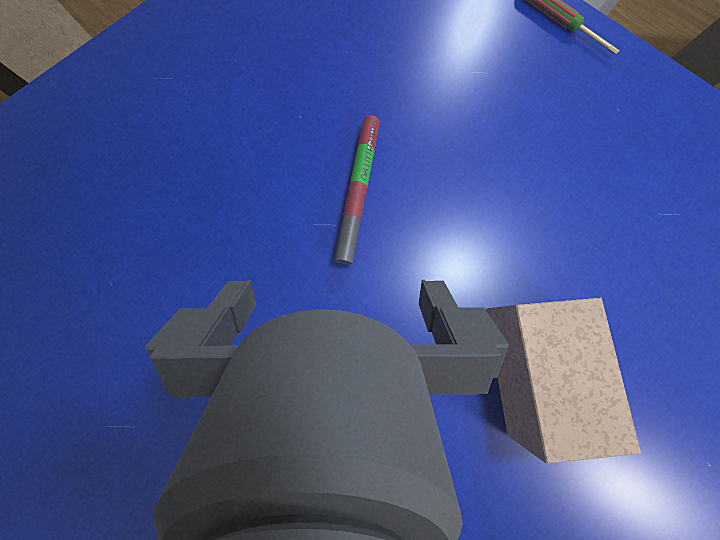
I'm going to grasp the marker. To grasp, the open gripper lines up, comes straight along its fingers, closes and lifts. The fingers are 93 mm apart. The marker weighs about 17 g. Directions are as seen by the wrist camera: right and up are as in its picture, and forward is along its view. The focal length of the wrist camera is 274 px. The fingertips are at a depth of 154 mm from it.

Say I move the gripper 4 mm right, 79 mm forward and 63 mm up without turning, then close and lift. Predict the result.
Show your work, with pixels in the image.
Open fingertips: [295, 210] and [404, 210]
Their height above the table: 19 mm
Way in: clear.
The fingers overlap it by 3 mm from their tips.
They meet a corner or a slope.
That's too steep for friction to hold.
Answer: It slips out of the fingers as they lift.

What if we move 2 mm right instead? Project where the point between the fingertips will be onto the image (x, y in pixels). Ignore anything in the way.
[340, 292]

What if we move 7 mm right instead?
[350, 292]

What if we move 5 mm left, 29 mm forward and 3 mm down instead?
[333, 292]

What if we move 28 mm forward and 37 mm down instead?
[340, 343]

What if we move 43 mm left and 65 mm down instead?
[260, 407]

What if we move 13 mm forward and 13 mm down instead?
[339, 311]

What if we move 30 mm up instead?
[337, 239]
